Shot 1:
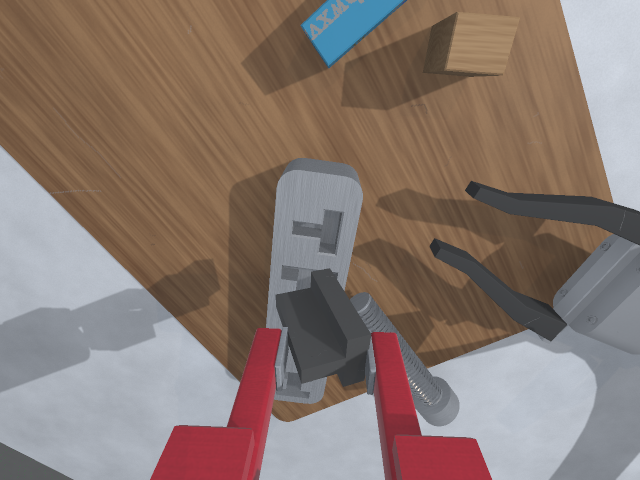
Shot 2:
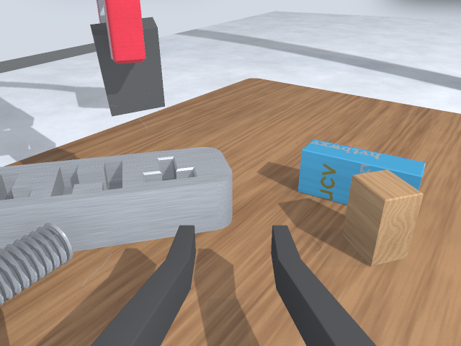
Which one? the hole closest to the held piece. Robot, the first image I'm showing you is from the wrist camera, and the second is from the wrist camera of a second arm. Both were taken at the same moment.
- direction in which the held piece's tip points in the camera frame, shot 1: [-0.33, -0.49, 0.81]
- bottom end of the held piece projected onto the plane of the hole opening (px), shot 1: [308, 253]
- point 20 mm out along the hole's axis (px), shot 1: [313, 248]
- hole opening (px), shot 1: [315, 231]
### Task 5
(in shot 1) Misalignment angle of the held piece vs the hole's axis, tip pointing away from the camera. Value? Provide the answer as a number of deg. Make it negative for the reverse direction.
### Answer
-3
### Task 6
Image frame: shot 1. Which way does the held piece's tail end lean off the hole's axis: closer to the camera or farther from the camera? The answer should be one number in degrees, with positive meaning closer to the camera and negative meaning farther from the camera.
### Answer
-3
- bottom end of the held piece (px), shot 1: [302, 295]
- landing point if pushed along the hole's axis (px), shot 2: [142, 169]
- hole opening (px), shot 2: [168, 167]
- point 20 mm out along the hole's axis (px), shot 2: [165, 132]
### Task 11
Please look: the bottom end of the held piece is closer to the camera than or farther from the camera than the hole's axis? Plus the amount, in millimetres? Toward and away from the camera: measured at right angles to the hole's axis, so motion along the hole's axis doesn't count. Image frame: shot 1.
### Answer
13.5 mm farther
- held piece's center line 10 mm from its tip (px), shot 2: [130, 78]
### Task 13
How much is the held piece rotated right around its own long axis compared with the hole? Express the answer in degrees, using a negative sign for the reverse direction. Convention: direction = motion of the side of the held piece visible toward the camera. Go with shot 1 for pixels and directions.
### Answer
-7
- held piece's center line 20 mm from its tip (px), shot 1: [317, 327]
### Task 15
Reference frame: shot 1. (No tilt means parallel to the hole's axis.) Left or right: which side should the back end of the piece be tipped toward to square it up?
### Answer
Left
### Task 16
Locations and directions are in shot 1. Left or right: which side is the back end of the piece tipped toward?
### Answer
Right
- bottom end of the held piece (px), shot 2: [133, 95]
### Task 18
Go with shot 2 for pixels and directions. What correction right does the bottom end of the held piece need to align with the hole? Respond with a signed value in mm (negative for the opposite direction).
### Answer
13.6
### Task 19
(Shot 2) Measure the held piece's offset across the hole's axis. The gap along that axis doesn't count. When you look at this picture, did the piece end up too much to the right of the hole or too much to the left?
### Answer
left
